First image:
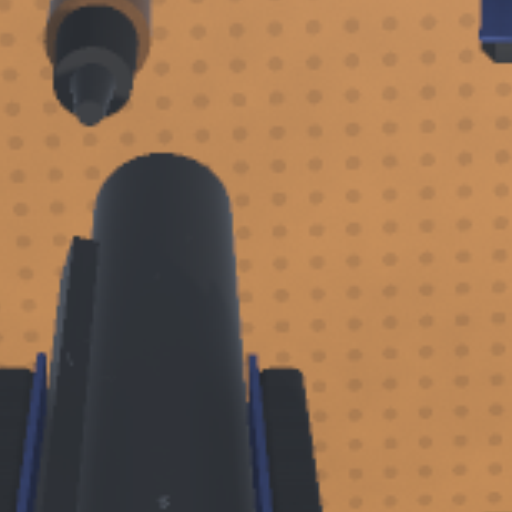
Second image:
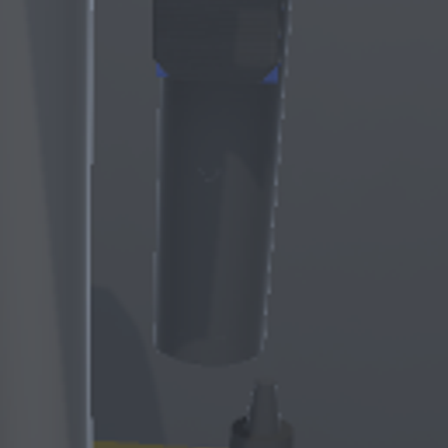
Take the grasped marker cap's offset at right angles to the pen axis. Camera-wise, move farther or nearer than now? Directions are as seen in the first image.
Nearer
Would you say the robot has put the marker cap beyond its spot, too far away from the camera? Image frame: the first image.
Yes
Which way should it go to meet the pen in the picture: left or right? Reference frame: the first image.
Left
